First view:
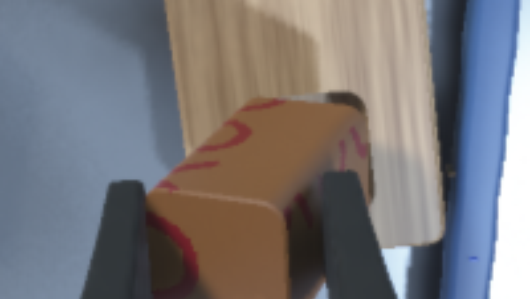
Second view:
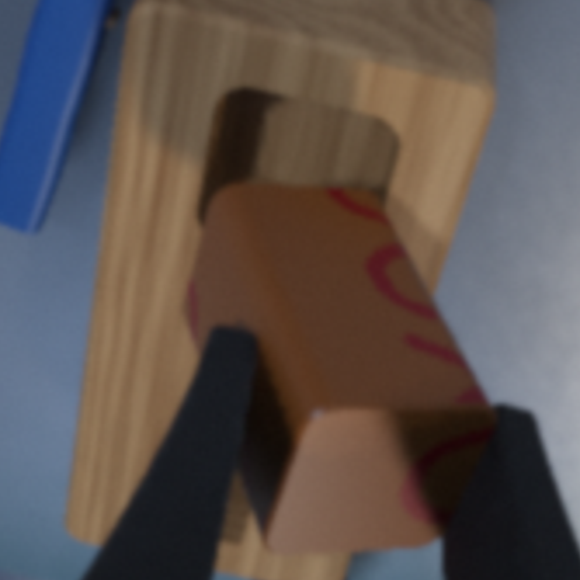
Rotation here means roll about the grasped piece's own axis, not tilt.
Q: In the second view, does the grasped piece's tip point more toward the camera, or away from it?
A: Away
